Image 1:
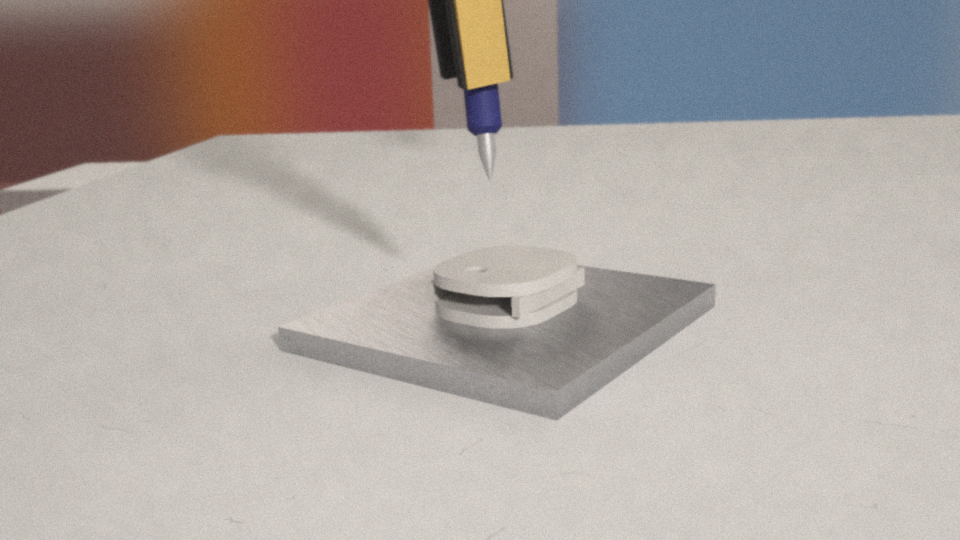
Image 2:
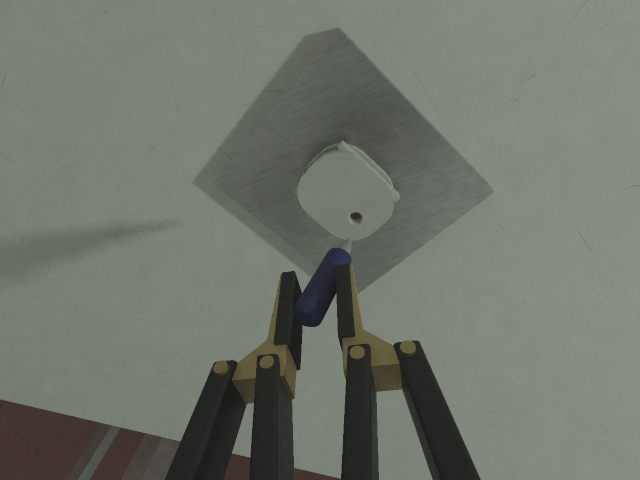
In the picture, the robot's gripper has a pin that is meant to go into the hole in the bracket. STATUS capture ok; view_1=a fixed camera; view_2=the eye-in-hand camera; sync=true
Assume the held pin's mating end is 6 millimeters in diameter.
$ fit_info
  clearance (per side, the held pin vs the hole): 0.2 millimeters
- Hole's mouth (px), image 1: (476, 269)
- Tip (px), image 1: (490, 180)
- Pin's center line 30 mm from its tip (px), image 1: (480, 89)
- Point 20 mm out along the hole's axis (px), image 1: (473, 211)
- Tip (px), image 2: (350, 237)
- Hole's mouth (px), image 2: (355, 218)
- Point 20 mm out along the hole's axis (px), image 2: (353, 237)
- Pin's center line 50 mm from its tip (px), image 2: (310, 308)
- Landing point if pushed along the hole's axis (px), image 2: (354, 208)
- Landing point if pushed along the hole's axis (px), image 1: (493, 267)

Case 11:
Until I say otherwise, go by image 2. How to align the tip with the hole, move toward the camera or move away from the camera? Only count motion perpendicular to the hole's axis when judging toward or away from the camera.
Away

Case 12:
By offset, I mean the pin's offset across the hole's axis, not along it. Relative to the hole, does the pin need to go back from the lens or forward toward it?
Back from the lens, 6 mm.

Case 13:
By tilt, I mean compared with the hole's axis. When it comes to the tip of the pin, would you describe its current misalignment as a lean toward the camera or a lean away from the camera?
Toward

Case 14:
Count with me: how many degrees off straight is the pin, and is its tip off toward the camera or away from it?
3.3 degrees, toward the camera.
